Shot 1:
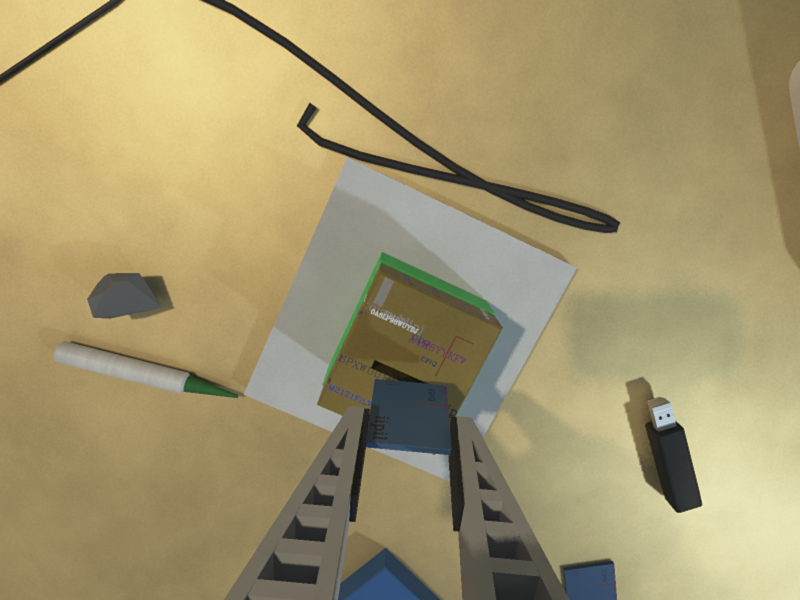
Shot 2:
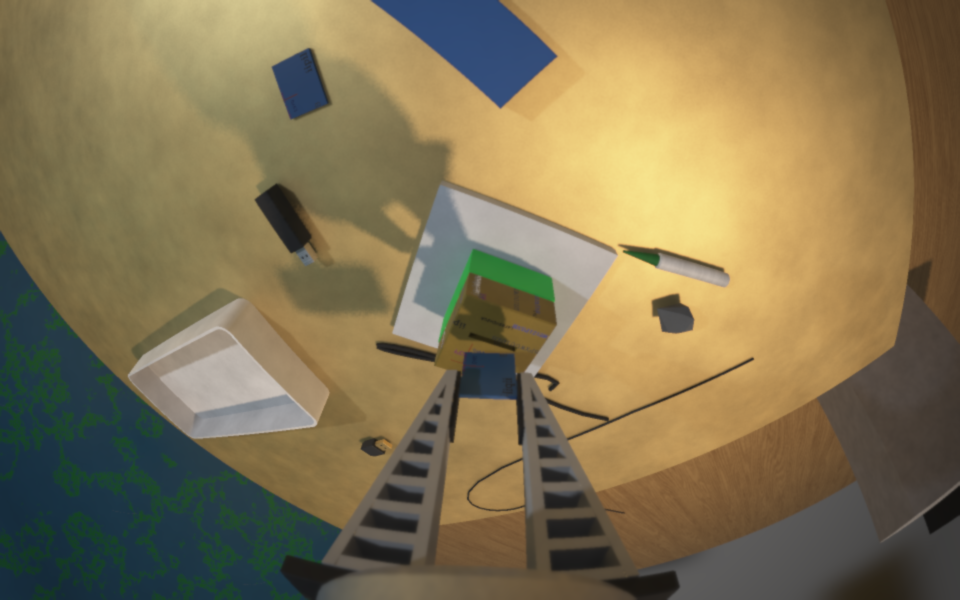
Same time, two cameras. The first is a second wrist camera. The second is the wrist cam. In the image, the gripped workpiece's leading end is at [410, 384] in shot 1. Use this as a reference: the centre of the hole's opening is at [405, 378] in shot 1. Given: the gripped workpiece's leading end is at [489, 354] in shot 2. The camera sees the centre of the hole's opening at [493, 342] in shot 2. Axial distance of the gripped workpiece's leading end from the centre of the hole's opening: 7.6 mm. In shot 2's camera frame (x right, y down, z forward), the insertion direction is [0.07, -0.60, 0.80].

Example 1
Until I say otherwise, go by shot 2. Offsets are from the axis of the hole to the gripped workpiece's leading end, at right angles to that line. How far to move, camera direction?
1.1 mm toward the camera.
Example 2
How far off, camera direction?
1.1 mm too far from the camera.
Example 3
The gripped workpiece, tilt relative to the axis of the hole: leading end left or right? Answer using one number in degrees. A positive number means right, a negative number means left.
-1.3
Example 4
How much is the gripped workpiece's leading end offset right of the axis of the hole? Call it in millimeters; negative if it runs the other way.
-1.3
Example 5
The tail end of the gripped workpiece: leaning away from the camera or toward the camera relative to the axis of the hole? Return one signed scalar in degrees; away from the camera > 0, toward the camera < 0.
-11.8
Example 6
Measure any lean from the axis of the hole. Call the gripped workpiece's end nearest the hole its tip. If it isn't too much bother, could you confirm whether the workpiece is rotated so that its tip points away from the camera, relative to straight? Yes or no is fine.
Yes
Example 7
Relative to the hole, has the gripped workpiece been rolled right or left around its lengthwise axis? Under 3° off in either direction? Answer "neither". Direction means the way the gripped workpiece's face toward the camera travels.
Left
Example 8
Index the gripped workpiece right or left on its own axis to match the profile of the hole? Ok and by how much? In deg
Right, 20.2°
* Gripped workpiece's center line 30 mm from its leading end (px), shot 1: [408, 444]
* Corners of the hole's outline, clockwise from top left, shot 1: [374, 359], [440, 388], [436, 397], [370, 368]
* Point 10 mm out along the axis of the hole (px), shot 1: [406, 389]
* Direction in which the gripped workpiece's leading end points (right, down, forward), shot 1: [0.04, -0.42, 0.91]
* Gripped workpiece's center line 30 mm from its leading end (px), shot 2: [488, 394]
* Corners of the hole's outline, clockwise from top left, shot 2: [470, 332], [517, 347], [515, 351], [468, 336]
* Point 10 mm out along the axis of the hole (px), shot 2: [492, 356]
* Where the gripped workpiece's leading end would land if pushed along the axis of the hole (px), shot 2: [490, 343]
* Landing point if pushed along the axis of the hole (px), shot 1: [409, 376]
